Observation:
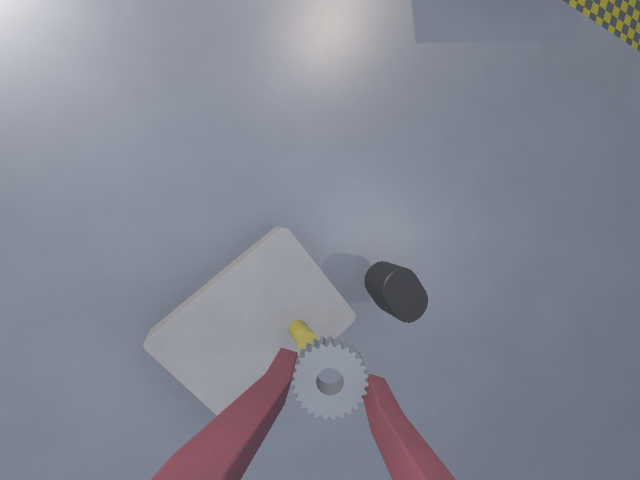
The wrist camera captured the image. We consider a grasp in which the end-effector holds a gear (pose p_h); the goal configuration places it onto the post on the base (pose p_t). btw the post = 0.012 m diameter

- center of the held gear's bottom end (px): [329, 371]
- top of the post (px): [307, 341]
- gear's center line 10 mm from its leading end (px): [329, 380]
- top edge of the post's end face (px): [307, 331]
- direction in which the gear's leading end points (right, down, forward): [0.01, -0.02, 1.00]
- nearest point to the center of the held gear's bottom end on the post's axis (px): [329, 371]
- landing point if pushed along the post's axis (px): [307, 341]
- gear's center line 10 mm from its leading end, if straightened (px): [337, 381]

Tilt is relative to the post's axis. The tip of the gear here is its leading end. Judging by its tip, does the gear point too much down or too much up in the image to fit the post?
down

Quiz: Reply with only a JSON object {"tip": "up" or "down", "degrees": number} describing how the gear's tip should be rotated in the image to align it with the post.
{"tip": "up", "degrees": 5}

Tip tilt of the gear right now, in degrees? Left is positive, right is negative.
-20°
